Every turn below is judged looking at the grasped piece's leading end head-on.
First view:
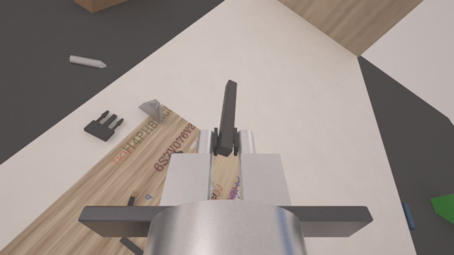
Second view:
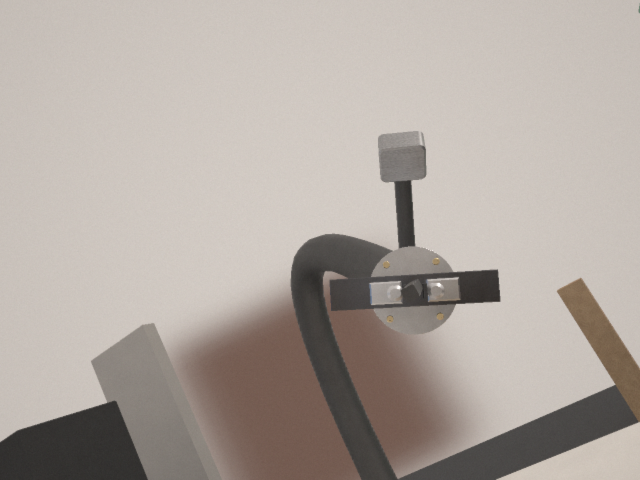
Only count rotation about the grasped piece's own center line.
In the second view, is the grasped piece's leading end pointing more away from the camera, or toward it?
toward
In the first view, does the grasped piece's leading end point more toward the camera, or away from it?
away
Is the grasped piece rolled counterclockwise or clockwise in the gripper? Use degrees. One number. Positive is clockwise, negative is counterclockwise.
-25
